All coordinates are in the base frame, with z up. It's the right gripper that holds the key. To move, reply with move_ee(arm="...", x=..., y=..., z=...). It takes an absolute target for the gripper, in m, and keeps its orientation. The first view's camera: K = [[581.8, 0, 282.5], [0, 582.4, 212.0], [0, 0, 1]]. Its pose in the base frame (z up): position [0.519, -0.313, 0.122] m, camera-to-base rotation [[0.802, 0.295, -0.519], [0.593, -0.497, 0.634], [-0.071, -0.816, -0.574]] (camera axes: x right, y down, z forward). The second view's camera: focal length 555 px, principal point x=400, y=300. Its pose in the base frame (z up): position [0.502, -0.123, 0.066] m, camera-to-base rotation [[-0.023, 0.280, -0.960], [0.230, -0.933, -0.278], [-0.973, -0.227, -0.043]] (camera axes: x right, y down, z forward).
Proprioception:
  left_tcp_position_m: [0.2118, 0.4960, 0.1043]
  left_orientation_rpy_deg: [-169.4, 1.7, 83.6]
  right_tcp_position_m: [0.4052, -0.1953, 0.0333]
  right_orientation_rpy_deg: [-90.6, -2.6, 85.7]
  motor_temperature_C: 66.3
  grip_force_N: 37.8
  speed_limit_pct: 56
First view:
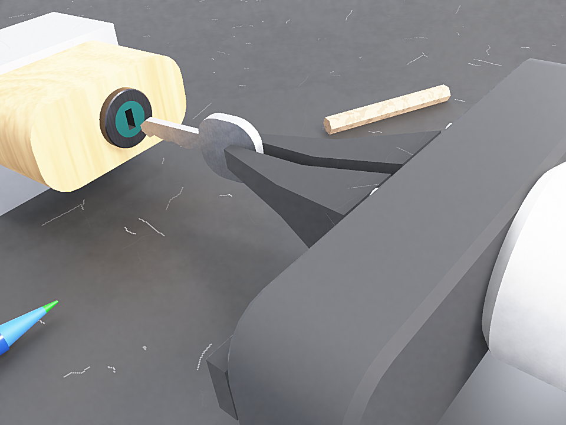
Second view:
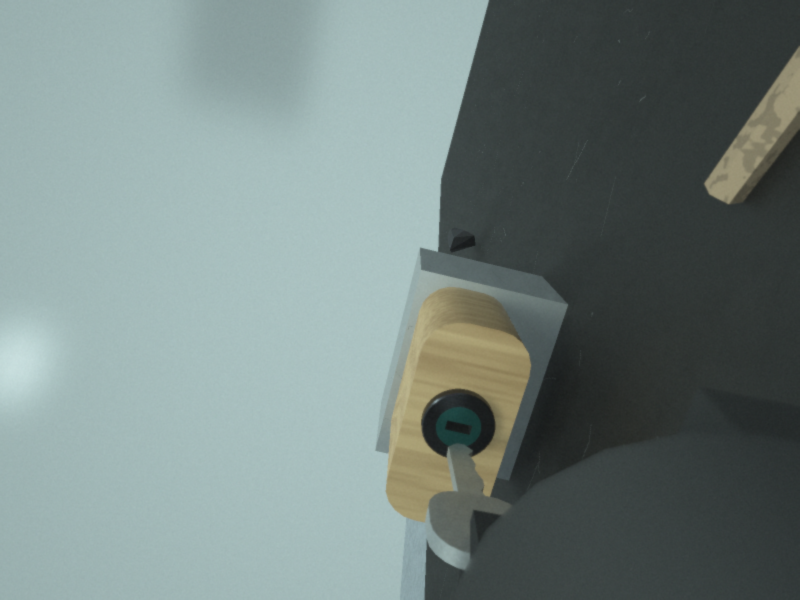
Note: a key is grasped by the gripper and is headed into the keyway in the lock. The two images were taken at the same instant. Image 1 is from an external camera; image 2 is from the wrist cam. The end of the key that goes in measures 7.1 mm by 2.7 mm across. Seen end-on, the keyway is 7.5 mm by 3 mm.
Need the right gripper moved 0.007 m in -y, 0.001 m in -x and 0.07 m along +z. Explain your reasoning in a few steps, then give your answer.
Now at [0.4052, -0.1953, 0.0333]
Move by [-0.0010, -0.0070, 0.0700]
x: 0.4052 - 0.0010 = 0.4042
y: -0.1953 - 0.0070 = -0.2023
z: 0.0333 + 0.0700 = 0.1033
Final answer: move_ee(arm="right", x=0.4042, y=-0.2023, z=0.1033)
